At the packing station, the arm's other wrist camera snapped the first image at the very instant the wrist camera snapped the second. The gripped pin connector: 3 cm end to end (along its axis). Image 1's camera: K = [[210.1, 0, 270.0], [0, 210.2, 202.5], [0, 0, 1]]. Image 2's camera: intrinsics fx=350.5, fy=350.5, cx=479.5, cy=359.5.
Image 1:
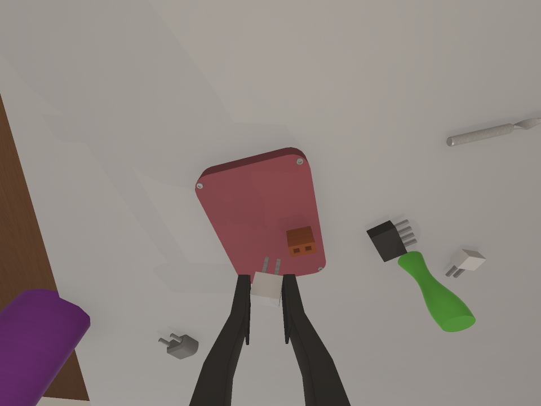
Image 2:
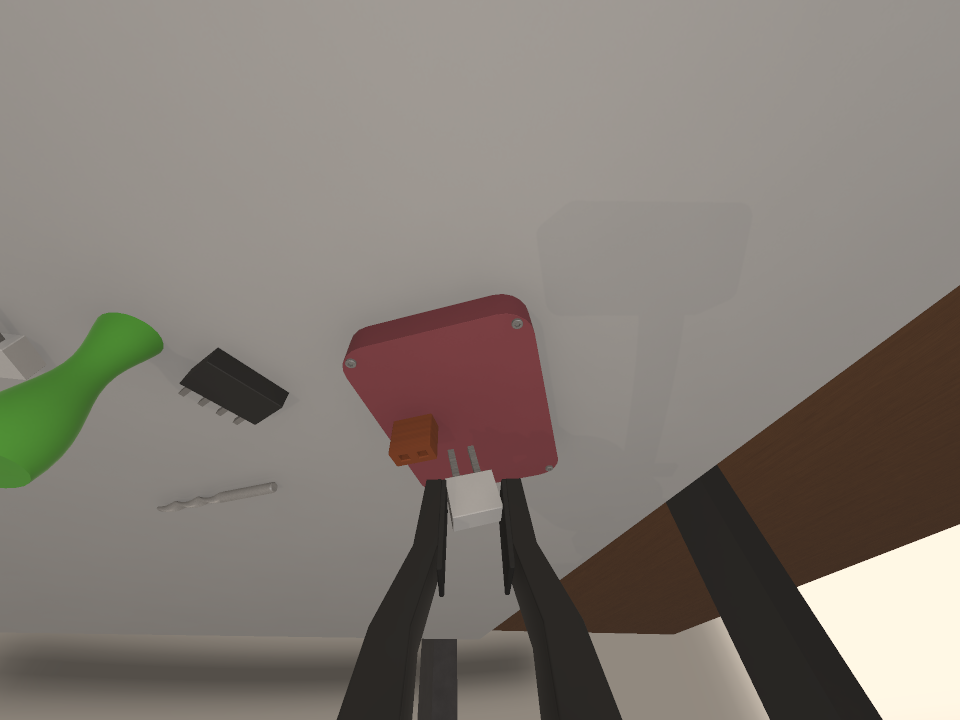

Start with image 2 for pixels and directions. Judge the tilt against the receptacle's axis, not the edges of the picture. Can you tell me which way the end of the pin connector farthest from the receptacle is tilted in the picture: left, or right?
Right

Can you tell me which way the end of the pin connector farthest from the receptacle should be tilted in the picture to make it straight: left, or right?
Left

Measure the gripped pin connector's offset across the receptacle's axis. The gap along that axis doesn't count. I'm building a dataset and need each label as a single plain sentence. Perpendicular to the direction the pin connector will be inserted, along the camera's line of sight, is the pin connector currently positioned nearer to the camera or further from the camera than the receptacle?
It is positioned nearer to the camera.

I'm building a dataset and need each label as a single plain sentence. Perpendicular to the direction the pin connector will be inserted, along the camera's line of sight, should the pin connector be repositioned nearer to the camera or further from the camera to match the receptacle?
It should be repositioned further from the camera.

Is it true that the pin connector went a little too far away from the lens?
No

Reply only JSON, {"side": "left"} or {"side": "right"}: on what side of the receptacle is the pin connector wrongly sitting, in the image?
{"side": "right"}

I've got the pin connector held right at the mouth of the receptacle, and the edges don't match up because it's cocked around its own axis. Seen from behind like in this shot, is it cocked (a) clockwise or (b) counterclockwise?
a

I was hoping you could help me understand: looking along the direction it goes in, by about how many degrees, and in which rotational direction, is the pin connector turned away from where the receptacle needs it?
16° clockwise

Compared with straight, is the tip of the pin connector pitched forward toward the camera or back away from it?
The tip is pitched back away from the camera.

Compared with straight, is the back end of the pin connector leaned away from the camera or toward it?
Toward the camera
